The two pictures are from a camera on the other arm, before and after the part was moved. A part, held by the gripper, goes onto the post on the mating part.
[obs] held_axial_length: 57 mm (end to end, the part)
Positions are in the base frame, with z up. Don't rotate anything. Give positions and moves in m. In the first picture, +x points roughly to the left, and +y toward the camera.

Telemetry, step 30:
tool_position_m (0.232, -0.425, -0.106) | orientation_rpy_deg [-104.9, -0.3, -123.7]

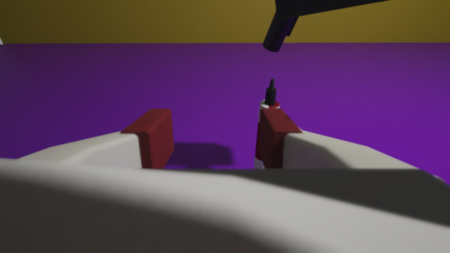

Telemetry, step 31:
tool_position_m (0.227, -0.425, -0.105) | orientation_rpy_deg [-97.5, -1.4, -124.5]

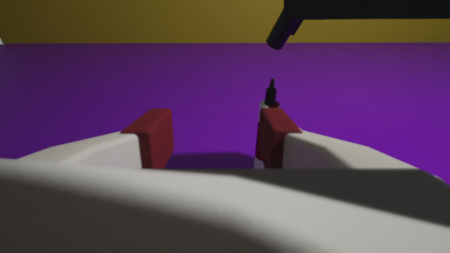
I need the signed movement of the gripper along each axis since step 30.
(-0.005, 0.000, 0.001)

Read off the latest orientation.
[-97.5, -1.4, -124.5]

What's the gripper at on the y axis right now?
-0.425

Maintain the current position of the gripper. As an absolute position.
(0.227, -0.425, -0.105)
